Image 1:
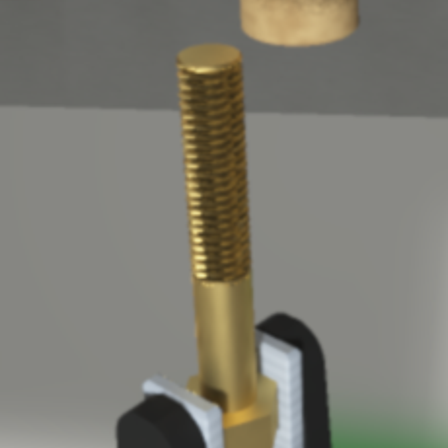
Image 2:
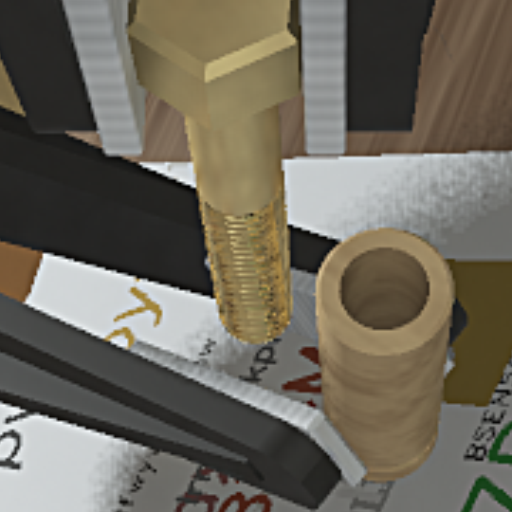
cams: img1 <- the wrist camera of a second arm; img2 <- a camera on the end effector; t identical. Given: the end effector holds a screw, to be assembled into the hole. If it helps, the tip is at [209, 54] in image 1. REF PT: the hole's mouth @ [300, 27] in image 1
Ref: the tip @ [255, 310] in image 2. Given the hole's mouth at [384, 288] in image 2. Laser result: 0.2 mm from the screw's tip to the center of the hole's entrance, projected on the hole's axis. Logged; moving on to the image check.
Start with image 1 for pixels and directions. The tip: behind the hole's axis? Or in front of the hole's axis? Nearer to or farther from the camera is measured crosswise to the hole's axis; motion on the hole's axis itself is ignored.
In front
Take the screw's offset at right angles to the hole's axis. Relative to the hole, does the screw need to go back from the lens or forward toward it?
Back from the lens, 6.0 mm.
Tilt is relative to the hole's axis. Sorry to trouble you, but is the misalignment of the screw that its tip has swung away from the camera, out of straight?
No
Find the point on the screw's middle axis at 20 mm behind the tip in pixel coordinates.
[220, 249]
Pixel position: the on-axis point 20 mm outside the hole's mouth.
[305, 217]
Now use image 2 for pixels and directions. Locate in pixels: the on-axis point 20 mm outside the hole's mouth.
[387, 158]
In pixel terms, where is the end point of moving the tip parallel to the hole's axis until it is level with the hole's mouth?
[256, 311]
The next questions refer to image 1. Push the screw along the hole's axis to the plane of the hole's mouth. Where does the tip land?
[208, 52]
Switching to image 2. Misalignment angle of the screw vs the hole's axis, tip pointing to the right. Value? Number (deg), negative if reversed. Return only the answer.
-1
